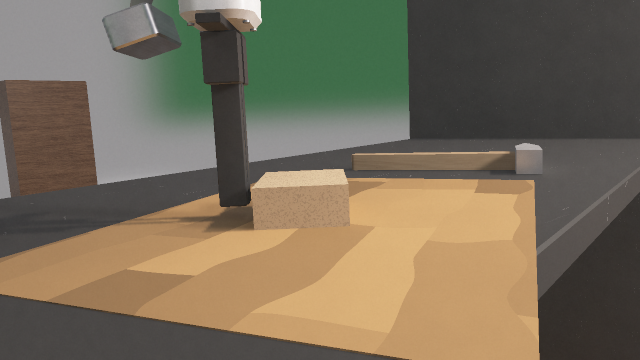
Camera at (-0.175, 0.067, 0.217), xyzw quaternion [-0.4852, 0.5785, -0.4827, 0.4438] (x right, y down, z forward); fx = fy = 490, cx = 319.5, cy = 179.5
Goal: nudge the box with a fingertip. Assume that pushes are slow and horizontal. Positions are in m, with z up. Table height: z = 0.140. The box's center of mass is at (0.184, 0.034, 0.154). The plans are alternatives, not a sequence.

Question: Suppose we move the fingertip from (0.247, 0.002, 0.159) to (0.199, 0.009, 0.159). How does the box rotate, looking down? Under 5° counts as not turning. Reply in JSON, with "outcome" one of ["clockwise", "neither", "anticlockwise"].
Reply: {"outcome": "clockwise"}

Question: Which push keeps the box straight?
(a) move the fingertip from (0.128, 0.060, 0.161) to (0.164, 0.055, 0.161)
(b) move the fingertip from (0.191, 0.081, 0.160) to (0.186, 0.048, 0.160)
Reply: (b)

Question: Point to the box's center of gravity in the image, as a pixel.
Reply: (303, 196)

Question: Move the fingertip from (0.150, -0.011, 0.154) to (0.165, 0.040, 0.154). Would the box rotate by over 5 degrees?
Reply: Yes

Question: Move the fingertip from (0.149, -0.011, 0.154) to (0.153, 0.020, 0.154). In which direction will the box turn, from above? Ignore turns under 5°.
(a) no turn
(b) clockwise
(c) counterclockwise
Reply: b

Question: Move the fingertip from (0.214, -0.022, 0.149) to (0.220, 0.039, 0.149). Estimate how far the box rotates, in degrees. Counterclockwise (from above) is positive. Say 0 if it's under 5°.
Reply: 44

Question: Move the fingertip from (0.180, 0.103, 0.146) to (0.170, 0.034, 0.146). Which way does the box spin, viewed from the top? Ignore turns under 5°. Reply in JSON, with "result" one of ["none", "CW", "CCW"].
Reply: {"result": "CCW"}

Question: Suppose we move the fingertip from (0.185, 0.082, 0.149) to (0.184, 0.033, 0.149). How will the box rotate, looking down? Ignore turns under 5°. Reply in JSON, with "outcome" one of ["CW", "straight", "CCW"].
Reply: {"outcome": "straight"}

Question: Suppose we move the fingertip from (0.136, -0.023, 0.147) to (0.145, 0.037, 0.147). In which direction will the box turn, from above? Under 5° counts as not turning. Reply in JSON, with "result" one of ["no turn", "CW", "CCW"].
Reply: {"result": "CW"}

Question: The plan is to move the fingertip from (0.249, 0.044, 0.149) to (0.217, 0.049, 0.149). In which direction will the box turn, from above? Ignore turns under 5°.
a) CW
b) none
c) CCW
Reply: c
